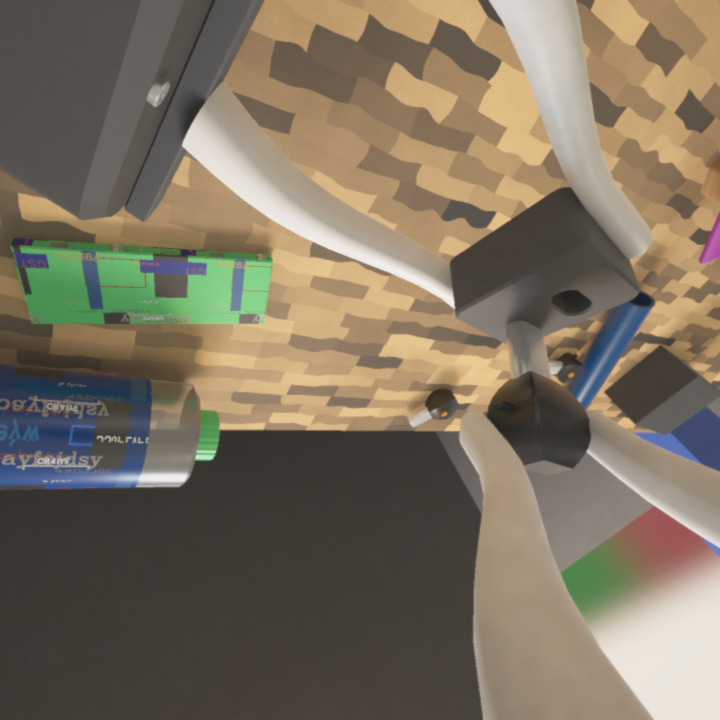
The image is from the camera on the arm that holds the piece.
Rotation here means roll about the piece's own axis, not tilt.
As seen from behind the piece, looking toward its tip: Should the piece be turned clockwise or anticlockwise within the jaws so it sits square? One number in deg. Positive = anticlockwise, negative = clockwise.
32
